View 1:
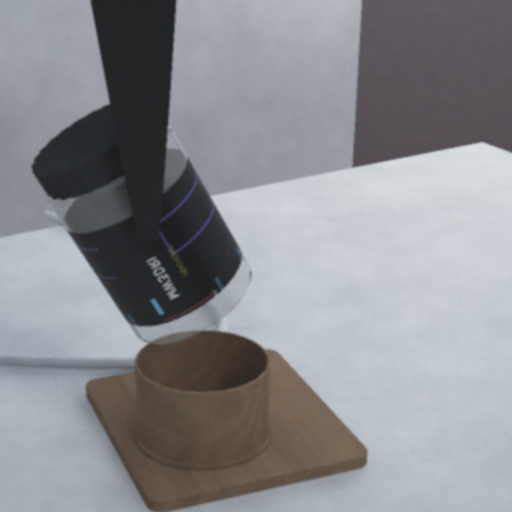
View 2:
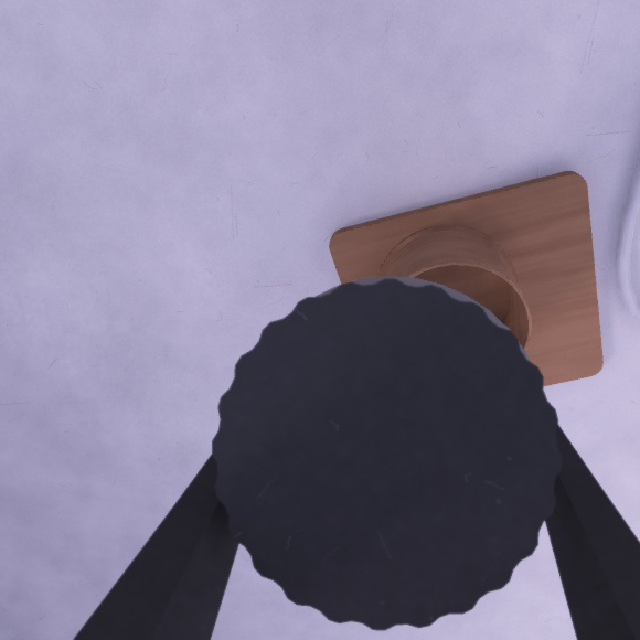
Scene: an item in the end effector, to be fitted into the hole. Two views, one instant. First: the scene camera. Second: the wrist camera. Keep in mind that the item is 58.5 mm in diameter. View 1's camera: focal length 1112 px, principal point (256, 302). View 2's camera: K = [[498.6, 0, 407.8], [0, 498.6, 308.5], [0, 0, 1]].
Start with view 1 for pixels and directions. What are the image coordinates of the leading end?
(194, 302)
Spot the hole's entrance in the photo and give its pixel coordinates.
(202, 359)
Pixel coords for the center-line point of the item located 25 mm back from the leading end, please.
(167, 258)
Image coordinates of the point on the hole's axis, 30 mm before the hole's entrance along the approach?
(202, 302)
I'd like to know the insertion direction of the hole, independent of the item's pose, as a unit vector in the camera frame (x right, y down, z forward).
[-0.02, 0.91, 0.42]
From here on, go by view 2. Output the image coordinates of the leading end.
(406, 379)
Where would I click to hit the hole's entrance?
(453, 334)
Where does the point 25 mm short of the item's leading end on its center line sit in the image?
(402, 391)
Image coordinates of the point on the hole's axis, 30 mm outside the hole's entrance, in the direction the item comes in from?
(461, 376)
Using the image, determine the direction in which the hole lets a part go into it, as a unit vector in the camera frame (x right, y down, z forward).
[-0.01, -0.46, 0.89]
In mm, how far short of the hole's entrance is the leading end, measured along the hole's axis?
39 mm
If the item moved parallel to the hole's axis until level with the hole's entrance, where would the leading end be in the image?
(405, 322)
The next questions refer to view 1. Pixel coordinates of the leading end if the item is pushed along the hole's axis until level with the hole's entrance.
(195, 380)
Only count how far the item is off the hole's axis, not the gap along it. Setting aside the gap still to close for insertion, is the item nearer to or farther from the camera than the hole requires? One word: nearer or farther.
nearer
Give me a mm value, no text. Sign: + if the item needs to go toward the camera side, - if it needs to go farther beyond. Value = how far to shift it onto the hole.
-20
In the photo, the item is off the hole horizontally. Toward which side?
The left side
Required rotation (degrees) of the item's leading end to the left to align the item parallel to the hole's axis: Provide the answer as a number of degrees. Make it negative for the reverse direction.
28
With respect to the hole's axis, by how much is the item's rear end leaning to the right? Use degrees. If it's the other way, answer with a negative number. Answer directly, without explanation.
-28
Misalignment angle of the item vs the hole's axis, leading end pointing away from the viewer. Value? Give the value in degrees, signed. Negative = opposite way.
6
